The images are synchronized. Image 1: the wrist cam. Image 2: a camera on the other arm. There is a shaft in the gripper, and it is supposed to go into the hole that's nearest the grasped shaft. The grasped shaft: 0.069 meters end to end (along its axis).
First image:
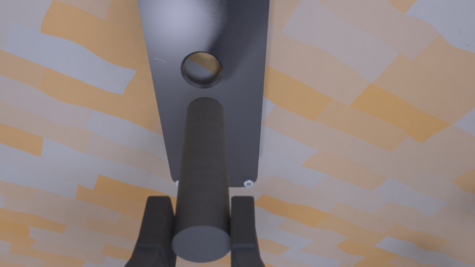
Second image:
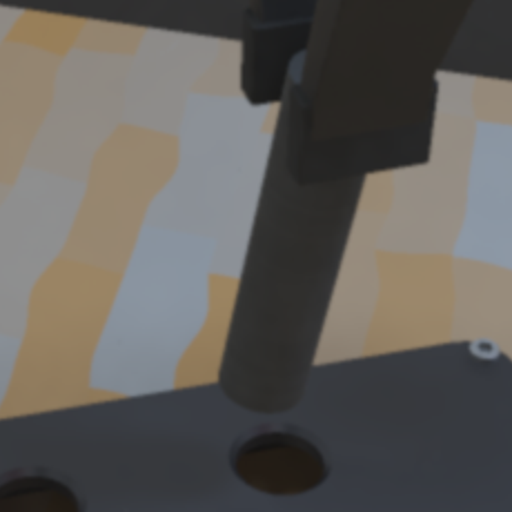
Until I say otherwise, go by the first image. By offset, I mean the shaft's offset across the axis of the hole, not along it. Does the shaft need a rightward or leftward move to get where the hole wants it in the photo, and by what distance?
Leftward, 4.0 mm
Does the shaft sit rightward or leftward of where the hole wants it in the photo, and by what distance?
Rightward, 4.0 mm
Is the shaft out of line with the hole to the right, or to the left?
right
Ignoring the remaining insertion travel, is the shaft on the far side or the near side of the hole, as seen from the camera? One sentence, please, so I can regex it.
It is on the far side.
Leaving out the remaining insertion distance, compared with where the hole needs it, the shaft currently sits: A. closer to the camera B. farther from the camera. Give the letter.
B
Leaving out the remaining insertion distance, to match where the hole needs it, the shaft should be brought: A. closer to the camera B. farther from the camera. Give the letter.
A
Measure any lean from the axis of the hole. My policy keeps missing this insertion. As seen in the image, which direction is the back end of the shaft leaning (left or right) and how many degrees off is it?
Right, 3 degrees
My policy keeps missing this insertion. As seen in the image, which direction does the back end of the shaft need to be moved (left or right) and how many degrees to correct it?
Left, 3 degrees
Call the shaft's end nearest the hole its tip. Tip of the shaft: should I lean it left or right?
Right.
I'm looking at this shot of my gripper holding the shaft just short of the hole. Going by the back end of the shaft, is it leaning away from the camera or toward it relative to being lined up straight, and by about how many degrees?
Toward the camera, 6°
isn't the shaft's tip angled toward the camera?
no
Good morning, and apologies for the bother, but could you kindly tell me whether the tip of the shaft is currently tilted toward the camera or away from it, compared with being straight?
Away
